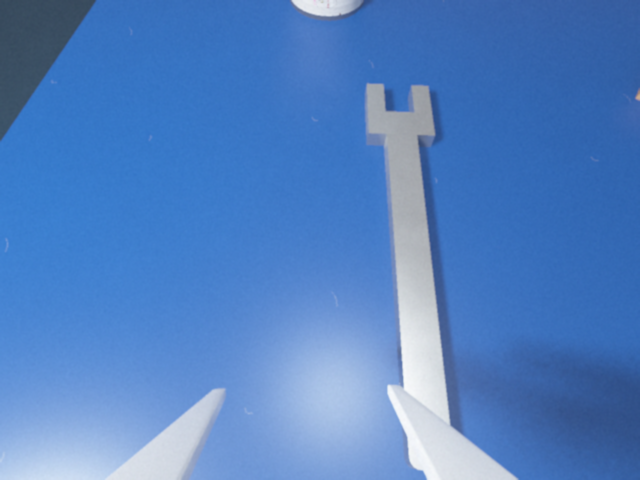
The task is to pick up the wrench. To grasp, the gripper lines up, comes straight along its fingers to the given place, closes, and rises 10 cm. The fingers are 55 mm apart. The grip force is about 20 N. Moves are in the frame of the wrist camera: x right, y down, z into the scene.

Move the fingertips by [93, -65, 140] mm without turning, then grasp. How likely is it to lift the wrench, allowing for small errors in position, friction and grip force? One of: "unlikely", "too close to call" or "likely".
unlikely
